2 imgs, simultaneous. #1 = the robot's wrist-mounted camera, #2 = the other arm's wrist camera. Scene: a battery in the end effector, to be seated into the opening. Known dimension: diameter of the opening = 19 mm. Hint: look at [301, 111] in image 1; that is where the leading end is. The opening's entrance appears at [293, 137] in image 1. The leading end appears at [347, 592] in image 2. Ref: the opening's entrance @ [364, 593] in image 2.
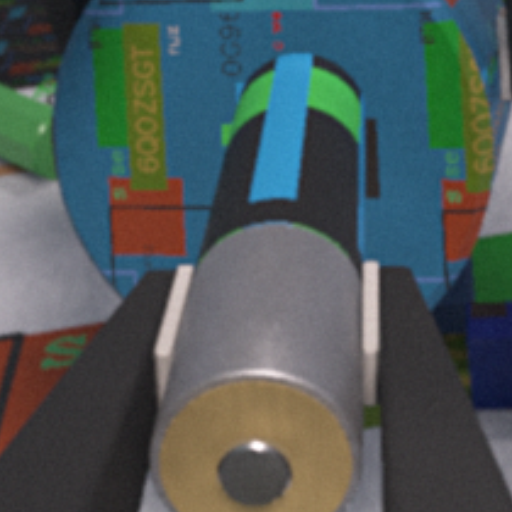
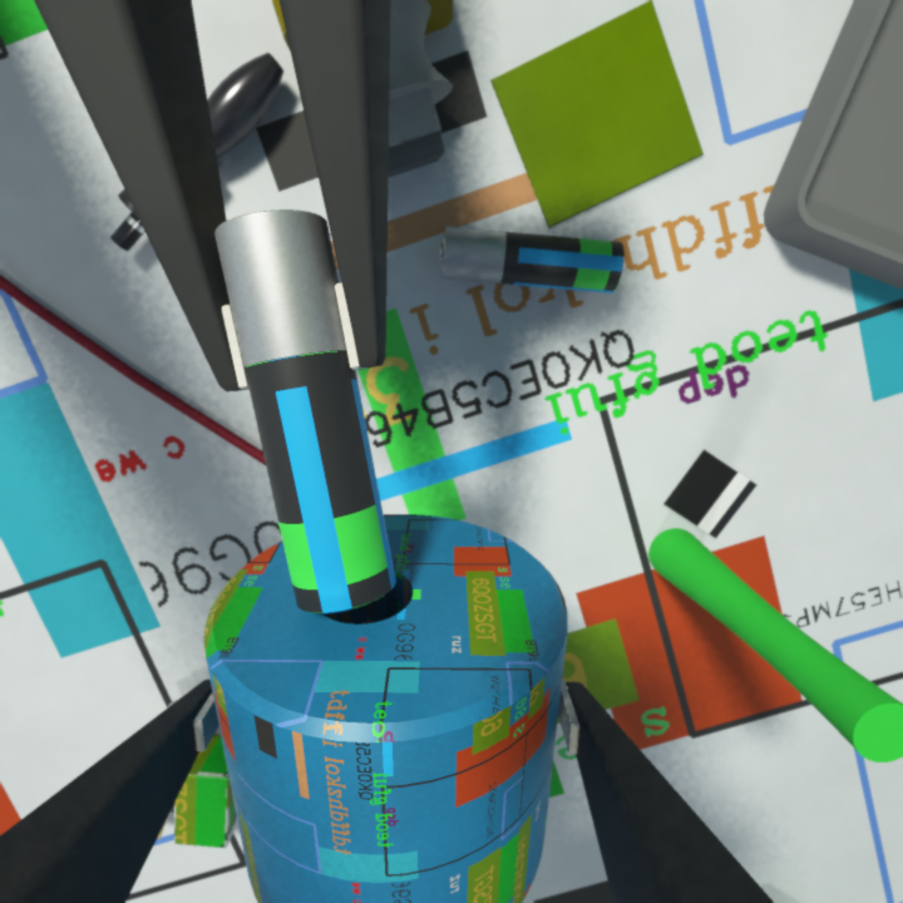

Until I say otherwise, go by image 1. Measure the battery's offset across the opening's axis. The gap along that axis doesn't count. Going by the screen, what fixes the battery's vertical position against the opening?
Bring it lower
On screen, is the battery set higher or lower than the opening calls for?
higher
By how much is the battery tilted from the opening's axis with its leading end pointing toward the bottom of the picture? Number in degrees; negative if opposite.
-12.7
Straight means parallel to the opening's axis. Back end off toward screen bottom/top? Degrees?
Toward screen bottom, 12.7°
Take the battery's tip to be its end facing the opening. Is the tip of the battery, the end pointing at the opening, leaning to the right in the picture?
No
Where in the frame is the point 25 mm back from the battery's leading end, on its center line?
[289, 207]
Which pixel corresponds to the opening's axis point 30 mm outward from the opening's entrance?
[228, 205]
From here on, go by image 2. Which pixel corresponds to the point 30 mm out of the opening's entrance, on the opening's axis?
[356, 448]
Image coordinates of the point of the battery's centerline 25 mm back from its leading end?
[320, 460]
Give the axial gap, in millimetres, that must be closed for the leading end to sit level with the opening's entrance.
3 mm
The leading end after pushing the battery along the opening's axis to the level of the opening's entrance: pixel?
[348, 607]
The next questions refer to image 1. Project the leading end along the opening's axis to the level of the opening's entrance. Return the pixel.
[307, 105]
